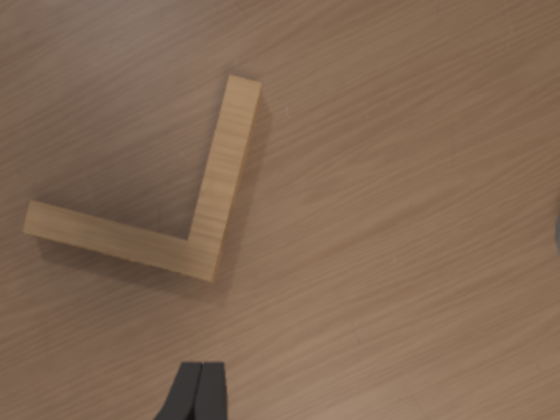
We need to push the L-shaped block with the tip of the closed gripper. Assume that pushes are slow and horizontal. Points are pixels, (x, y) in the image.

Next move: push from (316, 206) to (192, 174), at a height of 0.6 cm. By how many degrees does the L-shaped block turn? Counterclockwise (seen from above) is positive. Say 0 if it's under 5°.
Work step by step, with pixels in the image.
In the image, it goes mostly left.
The center of mass is at (171, 207).
The push's line passes above the center of mass.
Pushing left, above the center of mass, turns it counterclockwise.
Answer: 16
